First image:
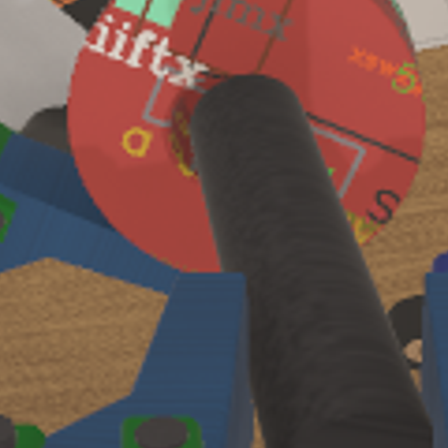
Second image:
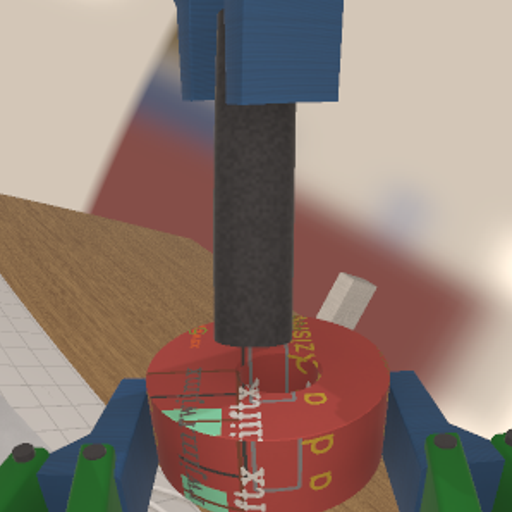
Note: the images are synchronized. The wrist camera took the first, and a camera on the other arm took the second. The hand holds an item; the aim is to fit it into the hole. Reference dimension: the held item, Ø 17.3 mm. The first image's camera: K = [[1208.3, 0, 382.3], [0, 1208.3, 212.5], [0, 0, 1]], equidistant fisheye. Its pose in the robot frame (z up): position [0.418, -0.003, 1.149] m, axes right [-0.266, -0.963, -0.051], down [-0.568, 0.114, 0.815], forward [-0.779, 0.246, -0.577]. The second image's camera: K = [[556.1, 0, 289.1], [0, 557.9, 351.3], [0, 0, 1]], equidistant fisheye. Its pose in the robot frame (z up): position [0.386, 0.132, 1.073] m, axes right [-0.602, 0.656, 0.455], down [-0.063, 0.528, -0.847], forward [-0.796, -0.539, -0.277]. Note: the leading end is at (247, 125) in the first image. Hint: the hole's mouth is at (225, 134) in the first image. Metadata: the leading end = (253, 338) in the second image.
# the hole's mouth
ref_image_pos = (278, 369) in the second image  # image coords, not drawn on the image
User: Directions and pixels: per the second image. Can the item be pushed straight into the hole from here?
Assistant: Not yet. Swing the item's rear end 15° closer to the camera, pivoting on its leading end. Move the item 5.5 mm right and 1.7 mm closer to the camera. Then guide it straight in.
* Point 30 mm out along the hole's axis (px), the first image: (207, 220)
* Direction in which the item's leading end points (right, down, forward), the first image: [-0.25, -0.55, 0.80]
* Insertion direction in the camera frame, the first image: [-0.04, -0.44, 0.90]
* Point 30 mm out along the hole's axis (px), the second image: (277, 240)
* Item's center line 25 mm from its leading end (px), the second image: (253, 224)
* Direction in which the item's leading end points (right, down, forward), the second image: [-0.01, 0.97, 0.24]
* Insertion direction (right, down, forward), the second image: [0.00, 0.88, 0.48]
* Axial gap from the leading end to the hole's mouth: 7.1 mm
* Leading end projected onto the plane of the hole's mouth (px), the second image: (254, 366)
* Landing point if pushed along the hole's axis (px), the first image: (250, 108)
